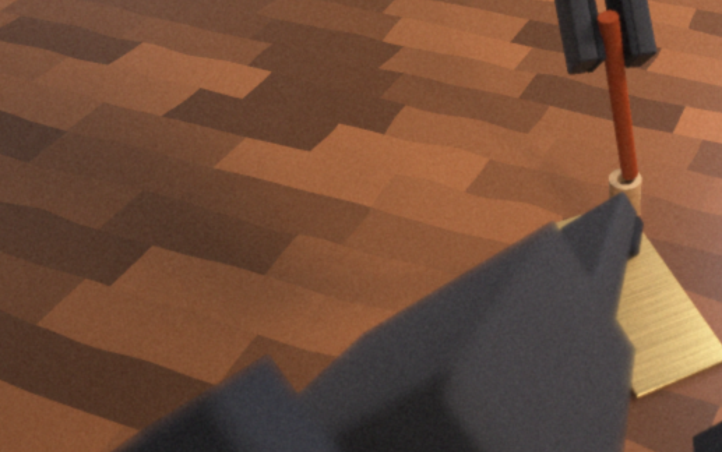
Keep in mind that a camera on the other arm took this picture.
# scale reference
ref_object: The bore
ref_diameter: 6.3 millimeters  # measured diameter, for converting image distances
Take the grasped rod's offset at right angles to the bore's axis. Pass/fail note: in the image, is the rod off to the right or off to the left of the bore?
Off to the right
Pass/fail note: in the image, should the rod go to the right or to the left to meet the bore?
To the left
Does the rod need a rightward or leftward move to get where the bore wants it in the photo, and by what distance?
Leftward, 1.5 mm
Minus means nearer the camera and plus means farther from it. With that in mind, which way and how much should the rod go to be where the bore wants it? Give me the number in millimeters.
+3.2 mm
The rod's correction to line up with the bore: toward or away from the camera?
Away
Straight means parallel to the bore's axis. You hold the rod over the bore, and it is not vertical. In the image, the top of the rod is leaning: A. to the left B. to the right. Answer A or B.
A
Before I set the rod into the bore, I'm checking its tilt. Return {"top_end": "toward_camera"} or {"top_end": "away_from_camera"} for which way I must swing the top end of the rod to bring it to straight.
{"top_end": "away_from_camera"}
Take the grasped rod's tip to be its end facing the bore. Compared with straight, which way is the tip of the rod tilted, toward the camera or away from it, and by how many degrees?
Away from the camera, 5.4°
